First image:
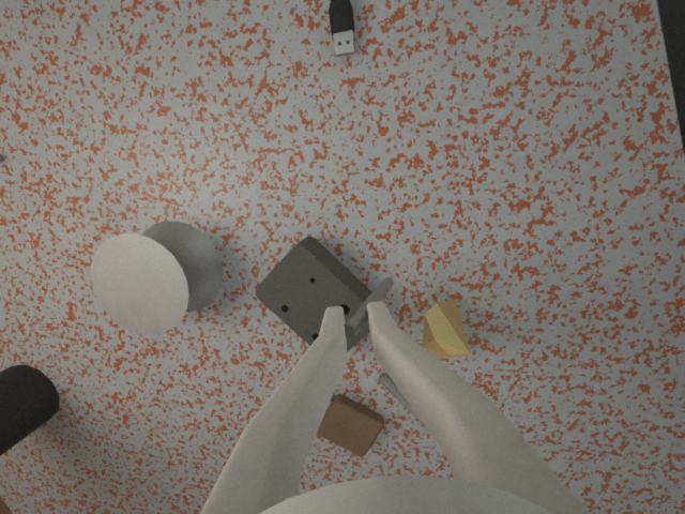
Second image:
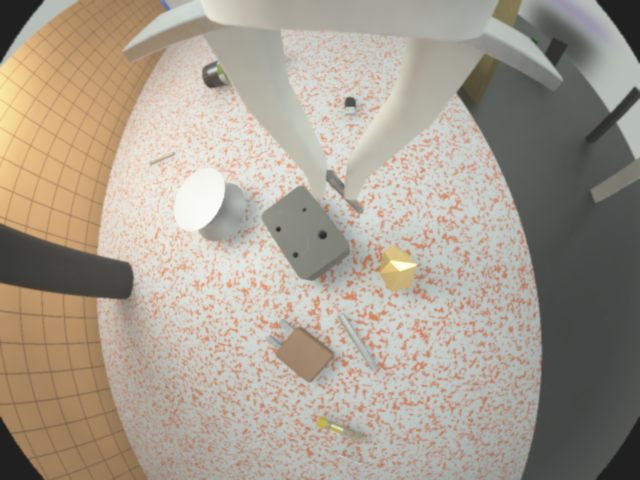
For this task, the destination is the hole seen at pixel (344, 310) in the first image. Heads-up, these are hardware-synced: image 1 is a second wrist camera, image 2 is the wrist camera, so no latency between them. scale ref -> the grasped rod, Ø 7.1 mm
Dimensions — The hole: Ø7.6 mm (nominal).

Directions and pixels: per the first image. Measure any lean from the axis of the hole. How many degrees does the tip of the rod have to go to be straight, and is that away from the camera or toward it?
5°, away from the camera
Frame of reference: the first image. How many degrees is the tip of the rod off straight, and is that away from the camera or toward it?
5°, toward the camera
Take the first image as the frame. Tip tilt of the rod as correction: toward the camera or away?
As correction, the tip should be tilted 5° away from the camera.
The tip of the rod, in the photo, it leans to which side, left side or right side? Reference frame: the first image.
right
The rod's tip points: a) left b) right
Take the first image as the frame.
b
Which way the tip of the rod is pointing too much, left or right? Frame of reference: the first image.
It points too much to the right.
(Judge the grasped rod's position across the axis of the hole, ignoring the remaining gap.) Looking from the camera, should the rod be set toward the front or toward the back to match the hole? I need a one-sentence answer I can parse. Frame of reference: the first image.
It should be set toward the back.
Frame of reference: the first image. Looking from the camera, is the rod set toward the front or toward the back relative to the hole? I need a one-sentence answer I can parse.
It is set toward the front.
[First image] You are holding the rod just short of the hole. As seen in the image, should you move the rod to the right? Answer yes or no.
No
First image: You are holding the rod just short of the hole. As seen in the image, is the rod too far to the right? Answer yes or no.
Yes
